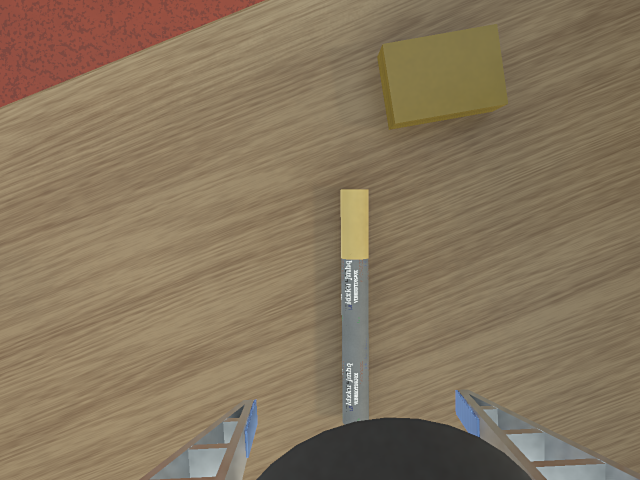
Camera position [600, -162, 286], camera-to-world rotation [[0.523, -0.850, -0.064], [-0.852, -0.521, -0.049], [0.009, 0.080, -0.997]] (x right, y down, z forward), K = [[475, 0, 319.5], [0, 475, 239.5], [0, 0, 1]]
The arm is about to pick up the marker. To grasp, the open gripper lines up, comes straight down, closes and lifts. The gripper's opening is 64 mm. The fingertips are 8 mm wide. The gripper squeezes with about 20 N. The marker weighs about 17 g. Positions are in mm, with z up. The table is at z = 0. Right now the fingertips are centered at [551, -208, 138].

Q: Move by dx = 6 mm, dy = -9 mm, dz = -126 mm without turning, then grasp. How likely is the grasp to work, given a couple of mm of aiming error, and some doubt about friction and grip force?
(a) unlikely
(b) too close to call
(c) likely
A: b
